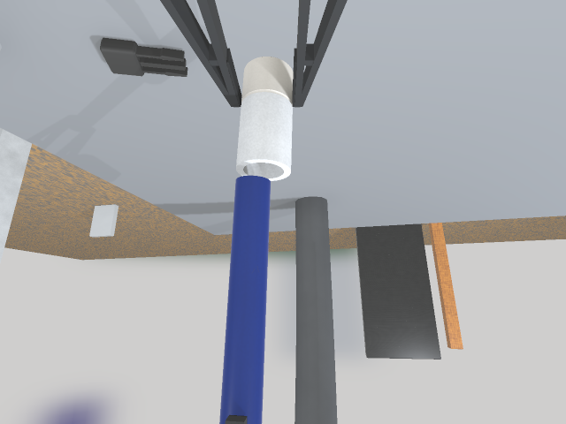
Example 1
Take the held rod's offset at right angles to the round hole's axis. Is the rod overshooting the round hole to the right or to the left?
left
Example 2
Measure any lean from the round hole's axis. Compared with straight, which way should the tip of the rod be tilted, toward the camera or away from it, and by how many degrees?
Away from the camera, 2°
